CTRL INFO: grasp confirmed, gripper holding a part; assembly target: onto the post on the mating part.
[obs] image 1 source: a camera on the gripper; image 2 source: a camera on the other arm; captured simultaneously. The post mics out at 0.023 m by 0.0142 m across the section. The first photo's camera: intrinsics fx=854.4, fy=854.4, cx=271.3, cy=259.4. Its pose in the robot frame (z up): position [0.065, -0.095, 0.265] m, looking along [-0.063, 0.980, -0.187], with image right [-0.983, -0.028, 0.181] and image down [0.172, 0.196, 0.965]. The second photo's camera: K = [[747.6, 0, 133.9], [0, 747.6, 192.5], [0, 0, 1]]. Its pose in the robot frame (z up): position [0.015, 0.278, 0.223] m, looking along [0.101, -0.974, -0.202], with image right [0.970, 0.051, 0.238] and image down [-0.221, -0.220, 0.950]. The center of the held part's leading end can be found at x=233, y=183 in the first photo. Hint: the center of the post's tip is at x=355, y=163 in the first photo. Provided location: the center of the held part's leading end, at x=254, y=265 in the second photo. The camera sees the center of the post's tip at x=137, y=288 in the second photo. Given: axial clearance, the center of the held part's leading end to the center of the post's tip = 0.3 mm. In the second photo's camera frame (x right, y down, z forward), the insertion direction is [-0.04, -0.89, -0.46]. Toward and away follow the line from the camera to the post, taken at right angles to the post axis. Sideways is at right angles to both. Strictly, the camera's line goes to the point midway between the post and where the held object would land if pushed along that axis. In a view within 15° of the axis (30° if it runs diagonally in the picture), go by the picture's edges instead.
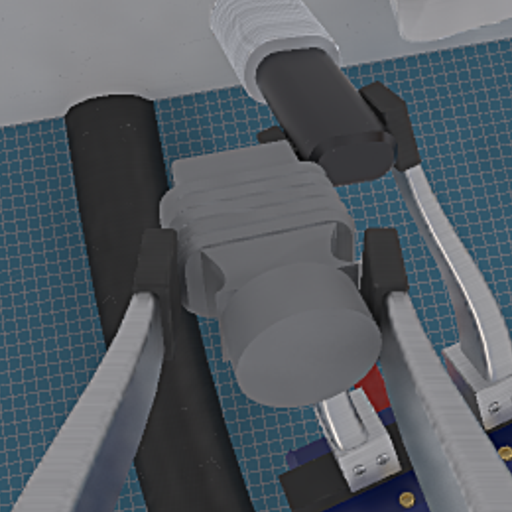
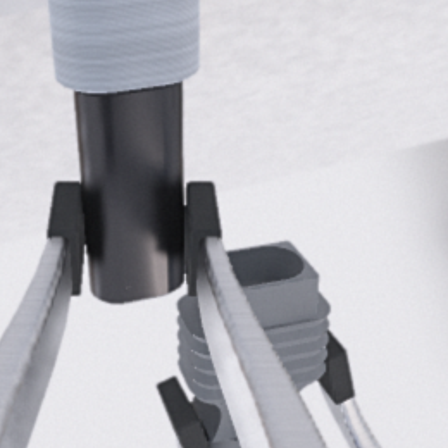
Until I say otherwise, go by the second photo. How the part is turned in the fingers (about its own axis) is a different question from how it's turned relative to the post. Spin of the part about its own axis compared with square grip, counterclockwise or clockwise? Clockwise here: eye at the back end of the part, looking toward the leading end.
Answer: Counterclockwise
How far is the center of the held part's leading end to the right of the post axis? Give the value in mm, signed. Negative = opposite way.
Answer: 28
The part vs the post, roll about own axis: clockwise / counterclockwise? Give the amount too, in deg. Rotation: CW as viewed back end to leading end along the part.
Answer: Counterclockwise, 2.9°
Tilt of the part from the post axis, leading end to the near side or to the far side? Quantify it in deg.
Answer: Far side, 0.9°
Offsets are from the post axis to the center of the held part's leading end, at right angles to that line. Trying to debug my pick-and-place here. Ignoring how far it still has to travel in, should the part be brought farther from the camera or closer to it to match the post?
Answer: Closer
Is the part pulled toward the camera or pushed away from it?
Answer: pushed
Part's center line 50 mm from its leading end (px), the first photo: x=295, y=325
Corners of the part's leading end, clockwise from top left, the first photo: x=170, y=160, x=288, y=138, x=290, y=204, x=179, y=226
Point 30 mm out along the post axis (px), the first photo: x=403, y=234
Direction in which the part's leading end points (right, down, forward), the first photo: [-0.27, -0.60, 0.76]
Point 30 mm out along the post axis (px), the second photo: x=142, y=384
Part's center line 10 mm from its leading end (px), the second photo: x=253, y=299
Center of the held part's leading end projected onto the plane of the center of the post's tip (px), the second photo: x=254, y=264
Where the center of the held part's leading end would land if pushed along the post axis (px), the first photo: x=232, y=182
